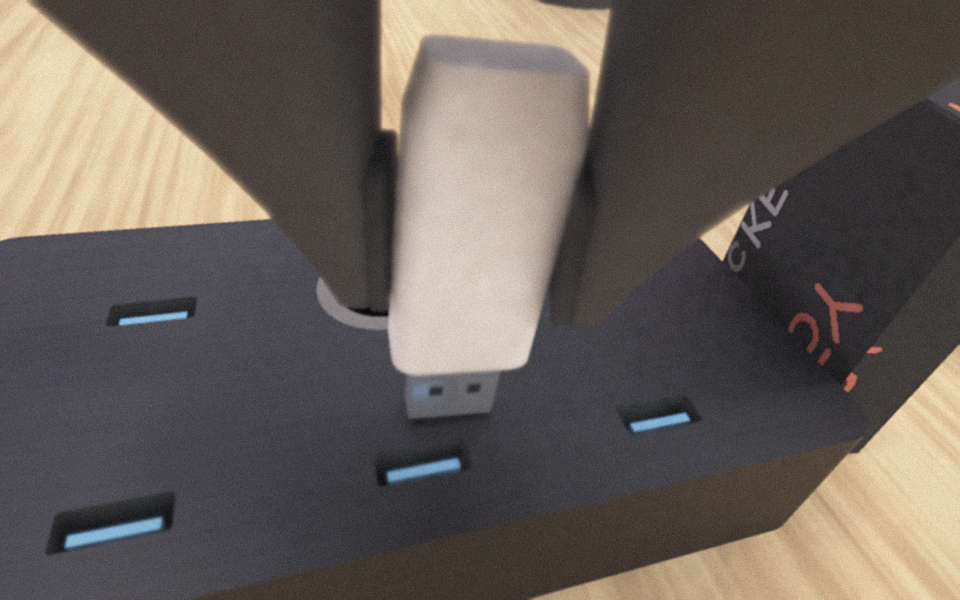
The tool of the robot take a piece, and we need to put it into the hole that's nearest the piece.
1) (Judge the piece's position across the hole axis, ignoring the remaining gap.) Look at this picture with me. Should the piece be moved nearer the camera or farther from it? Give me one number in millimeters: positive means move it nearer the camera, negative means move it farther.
+9 mm
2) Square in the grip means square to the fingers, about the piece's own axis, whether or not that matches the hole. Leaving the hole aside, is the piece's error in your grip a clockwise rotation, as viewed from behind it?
No
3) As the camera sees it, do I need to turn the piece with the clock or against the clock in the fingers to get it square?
with
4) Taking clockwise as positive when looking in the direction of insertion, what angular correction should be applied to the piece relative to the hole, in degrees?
-4.3°
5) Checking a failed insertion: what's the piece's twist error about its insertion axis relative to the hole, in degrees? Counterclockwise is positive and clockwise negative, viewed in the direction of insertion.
-4.3°
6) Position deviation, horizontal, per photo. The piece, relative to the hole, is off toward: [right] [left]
Right
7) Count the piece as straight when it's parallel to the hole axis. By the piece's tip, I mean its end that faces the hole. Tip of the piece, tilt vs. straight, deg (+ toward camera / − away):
1.8°
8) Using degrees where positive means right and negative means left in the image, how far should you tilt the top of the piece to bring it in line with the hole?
-2.5°
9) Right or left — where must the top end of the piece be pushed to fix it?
It must be pushed to the left.
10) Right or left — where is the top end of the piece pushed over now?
It is pushed over to the right.
